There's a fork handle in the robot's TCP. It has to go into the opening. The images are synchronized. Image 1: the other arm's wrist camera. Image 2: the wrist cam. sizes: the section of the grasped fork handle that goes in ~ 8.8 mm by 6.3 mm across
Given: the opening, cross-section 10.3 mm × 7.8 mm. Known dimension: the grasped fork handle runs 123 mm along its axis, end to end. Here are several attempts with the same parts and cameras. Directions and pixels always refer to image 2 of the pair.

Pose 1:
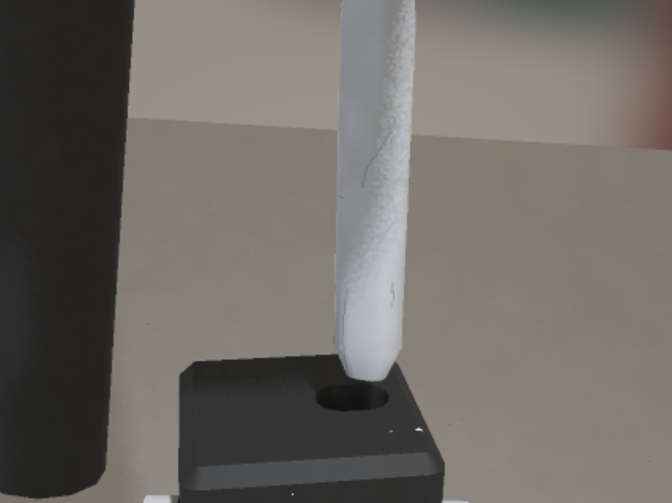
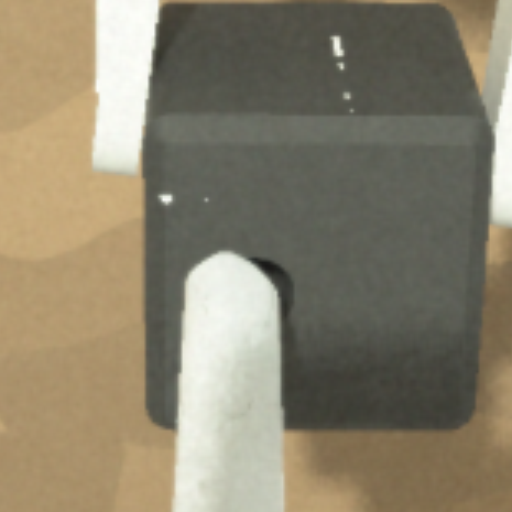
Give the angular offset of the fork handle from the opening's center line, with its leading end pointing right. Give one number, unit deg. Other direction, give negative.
1
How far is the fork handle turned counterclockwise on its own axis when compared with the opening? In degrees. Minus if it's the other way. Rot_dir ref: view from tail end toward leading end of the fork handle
-31
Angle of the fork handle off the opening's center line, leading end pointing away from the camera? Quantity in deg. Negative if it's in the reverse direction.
-4
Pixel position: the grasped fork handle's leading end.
[232, 273]
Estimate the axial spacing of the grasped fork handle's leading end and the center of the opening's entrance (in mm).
5.8

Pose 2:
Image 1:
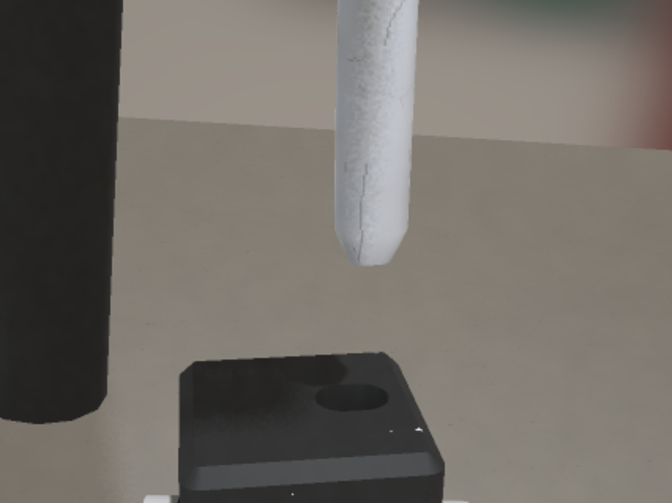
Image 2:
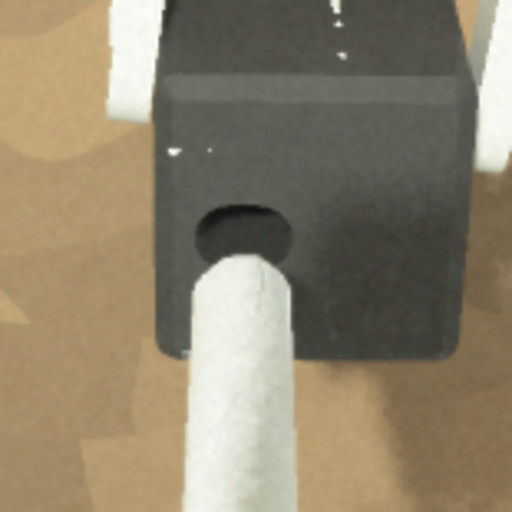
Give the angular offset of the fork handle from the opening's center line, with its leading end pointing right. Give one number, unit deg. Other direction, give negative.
0
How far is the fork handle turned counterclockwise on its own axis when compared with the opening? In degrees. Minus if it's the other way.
8
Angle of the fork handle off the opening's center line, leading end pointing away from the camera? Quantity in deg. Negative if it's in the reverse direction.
0
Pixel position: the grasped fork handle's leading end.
[241, 274]
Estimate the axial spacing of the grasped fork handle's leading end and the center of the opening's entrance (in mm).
22.9

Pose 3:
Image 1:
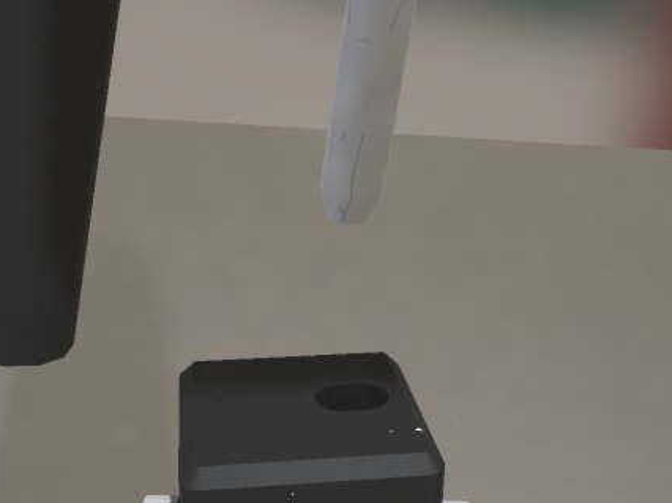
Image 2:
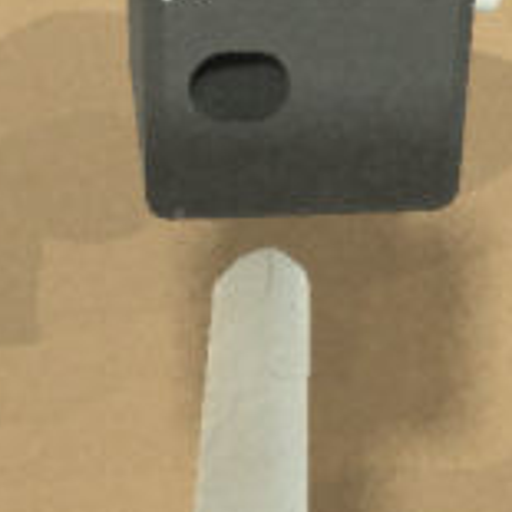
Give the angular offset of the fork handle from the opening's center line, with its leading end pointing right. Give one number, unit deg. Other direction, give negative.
7
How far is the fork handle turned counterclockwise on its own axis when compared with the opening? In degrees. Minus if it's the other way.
24
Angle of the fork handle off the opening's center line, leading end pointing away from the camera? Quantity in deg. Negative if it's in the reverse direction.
3
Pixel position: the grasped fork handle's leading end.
[262, 268]
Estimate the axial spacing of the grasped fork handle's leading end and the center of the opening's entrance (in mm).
23.1

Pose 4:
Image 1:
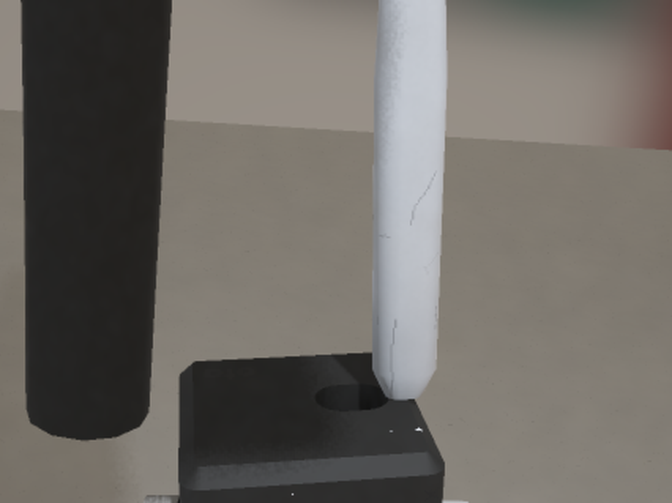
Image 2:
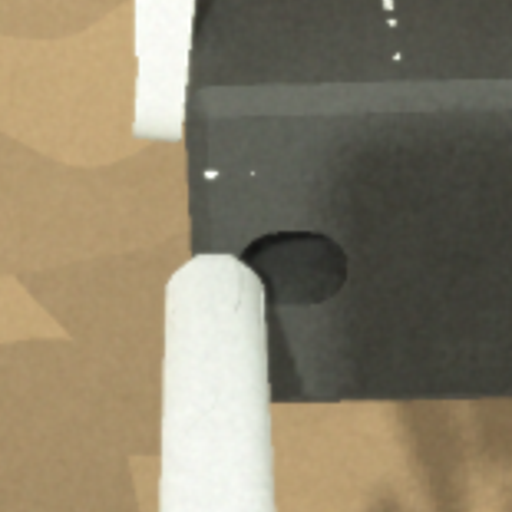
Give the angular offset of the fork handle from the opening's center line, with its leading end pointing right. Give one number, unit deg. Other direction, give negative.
-1
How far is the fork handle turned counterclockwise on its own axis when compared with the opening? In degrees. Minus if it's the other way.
-2
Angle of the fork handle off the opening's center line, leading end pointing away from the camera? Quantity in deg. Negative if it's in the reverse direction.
0
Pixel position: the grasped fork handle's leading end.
[214, 271]
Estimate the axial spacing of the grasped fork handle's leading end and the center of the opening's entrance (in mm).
0.2

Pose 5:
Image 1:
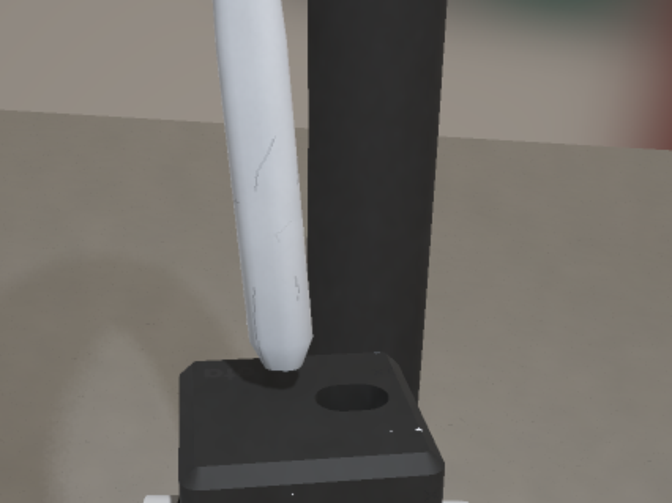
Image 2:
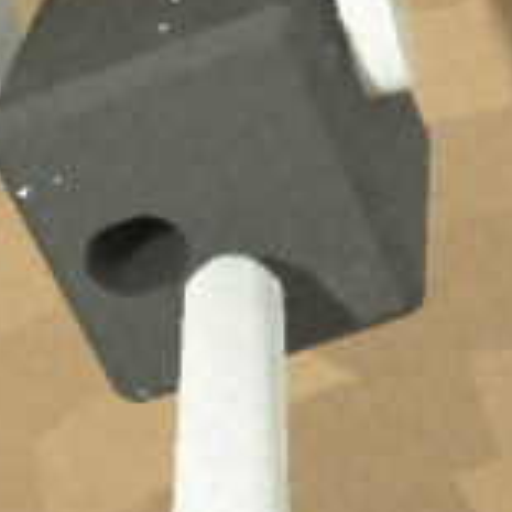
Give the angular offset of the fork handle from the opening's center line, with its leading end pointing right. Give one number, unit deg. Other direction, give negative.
-5
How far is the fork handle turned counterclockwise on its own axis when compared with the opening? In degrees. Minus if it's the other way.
-25
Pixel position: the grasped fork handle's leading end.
[234, 273]
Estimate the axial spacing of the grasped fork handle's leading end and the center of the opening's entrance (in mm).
3.9

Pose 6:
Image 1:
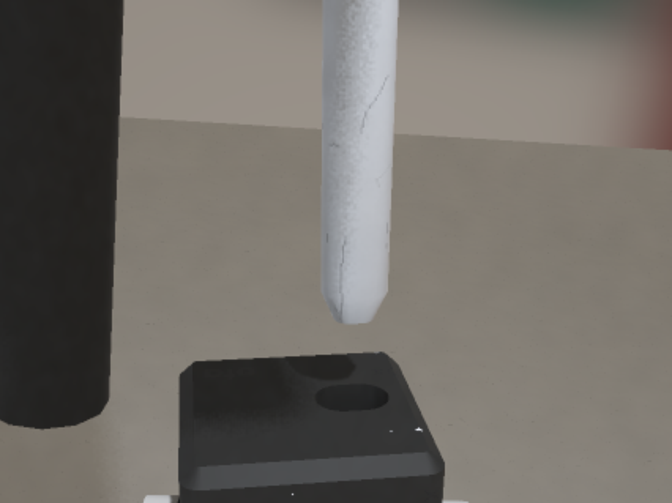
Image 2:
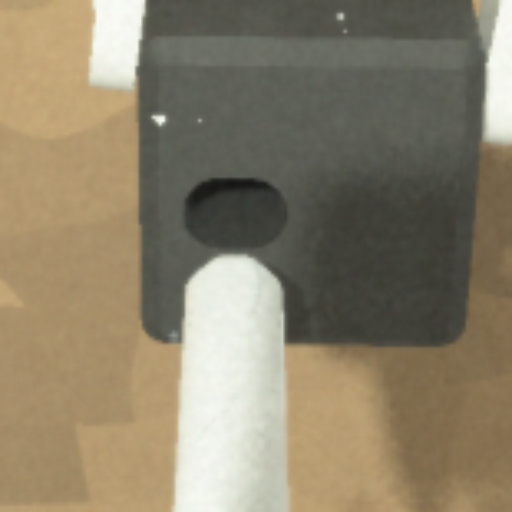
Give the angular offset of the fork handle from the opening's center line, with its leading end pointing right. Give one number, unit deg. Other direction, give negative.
0
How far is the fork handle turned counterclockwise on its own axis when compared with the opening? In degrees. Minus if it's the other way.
0
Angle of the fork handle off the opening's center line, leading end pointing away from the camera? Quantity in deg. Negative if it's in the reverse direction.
0
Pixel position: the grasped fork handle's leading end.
[234, 273]
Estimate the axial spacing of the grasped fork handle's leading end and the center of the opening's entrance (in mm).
11.8
